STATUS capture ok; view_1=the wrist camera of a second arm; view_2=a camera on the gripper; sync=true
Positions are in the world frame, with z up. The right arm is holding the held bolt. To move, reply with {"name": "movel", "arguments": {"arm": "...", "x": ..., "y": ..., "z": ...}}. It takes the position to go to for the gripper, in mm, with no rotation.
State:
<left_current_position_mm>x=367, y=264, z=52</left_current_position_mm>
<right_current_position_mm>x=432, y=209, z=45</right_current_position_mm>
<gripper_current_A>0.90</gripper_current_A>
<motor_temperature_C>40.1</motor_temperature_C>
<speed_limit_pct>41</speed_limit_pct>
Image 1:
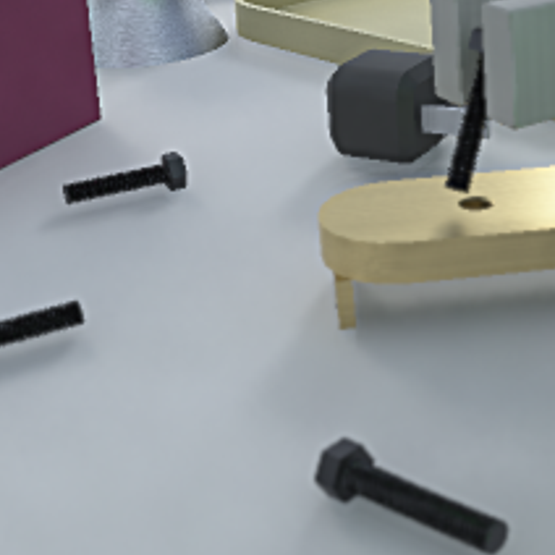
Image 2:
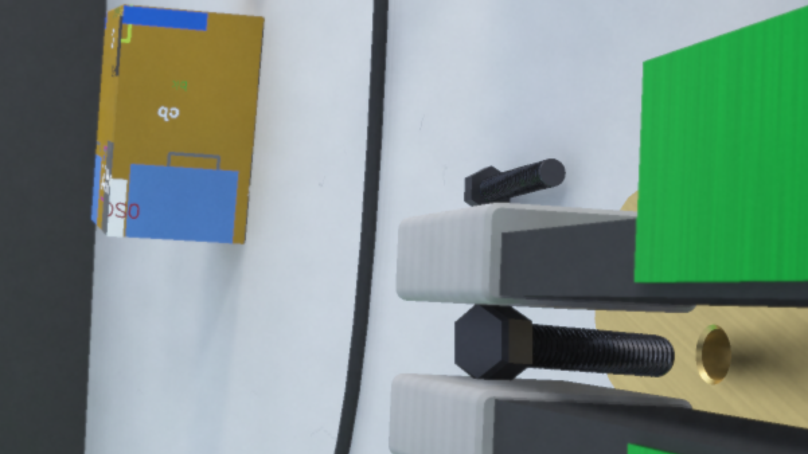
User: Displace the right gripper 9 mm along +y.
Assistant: {"name": "movel", "arguments": {"arm": "right", "x": 432, "y": 218, "z": 45}}

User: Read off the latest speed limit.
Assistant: 41%
